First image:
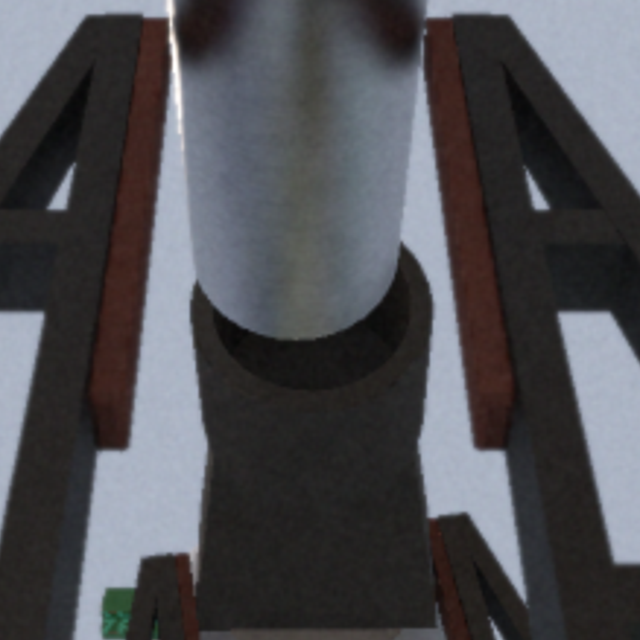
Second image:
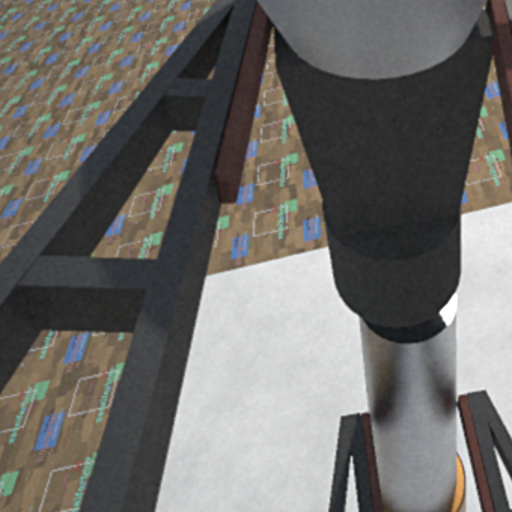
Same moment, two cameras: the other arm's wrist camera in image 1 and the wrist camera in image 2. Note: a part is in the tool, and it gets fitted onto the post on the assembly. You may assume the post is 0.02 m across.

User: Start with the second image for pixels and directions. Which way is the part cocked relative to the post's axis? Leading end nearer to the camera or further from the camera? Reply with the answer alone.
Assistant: further
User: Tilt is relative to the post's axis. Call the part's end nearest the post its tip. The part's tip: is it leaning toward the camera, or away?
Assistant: away
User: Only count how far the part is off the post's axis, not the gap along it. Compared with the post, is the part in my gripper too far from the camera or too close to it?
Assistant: It's too close to the camera.
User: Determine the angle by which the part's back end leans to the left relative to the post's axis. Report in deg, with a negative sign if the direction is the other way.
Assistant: 0
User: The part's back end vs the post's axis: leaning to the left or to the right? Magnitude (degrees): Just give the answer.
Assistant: 0 deg
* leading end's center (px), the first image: [311, 302]
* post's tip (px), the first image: [295, 246]
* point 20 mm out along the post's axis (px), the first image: [294, 345]
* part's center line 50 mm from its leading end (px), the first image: [314, 531]
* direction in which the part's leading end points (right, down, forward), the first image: [-0.02, -0.74, -0.67]
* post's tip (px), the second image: [406, 297]
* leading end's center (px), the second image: [396, 266]
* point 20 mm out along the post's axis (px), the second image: [403, 226]
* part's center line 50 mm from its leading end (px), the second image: [382, 67]
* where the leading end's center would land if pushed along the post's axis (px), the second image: [398, 300]
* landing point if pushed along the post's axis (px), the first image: [312, 249]
